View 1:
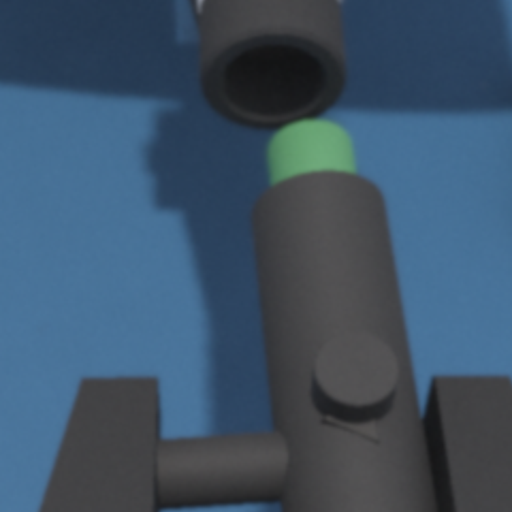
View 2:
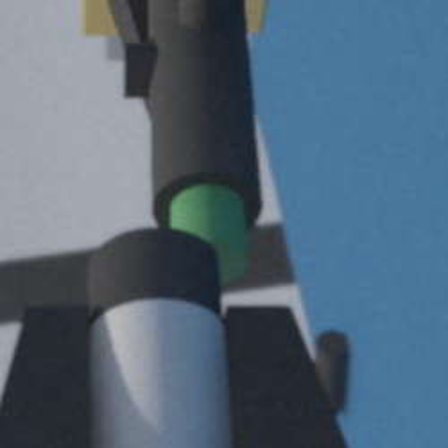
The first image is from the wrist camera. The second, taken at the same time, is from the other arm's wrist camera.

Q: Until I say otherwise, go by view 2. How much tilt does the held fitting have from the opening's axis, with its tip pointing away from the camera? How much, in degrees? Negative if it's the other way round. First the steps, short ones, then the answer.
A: Tip at (209, 264)
30 mm back along its center line: (198, 51)
If it were straight, that would be at (193, 40)
The difference has a component of 10.5 px further from the camera
At about 6.52 px/mm, that's 10.5 / 6.52 = 1.6 mm
Its rear end leans asin(1.6 / 30) = 3° that way, so its tip points nearer to the camera
=> -3
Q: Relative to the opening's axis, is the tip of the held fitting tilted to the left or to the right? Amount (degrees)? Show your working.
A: Tip at (209, 264)
30 mm back along its center line: (198, 51)
If it were straight, that would be at (193, 40)
The difference has a component of 4.7 px to the right
At about 9.04 px/mm, that's 4.7 / 9.04 = 0.5 mm
Its rear end leans asin(0.5 / 30) = 1° that way, so its tip points to the left
=> 1° left
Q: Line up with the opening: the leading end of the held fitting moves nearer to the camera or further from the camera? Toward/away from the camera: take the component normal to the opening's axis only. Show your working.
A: View 2: tip at (209, 264), opening at (153, 262)
View 1: tip at (309, 147), opening at (273, 84)
Let g be the gap along the axis, d the offset away from view 2's camera, and s the offset to the right in view 2
s ≈ 5.3 mm
In view 2 it looks -0.4 mm out along the axis: 0.82 g - 0.57 d + 0.02 s = -0.4
In view 1 it looks 2.7 mm across the axis (right is positive): 0.99 d - 0.17 s = 2.7
Solving: g = 1.9 mm, d = 3.6 mm
=> nearer
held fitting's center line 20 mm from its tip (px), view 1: (336, 348)
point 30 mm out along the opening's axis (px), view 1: (291, 400)
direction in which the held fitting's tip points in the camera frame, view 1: [-0.08, -0.86, 0.50]
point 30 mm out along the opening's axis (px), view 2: (144, 32)
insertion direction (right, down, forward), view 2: [0.00, 0.84, -0.54]
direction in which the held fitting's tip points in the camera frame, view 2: [-0.03, 0.82, -0.58]
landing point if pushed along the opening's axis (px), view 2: (211, 280)
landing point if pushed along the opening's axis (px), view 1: (307, 130)
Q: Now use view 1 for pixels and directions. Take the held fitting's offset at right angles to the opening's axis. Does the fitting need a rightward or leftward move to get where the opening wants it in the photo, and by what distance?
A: Leftward, 2.6 mm
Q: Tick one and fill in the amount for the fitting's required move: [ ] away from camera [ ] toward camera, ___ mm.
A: Toward camera, 5.9 mm
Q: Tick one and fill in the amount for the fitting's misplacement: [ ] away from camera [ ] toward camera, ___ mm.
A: Away from camera, 5.9 mm
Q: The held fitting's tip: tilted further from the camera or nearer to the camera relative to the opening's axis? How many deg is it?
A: 2° nearer
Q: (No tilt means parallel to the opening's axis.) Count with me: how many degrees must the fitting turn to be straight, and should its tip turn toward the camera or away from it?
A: 2 degrees, away from the camera.
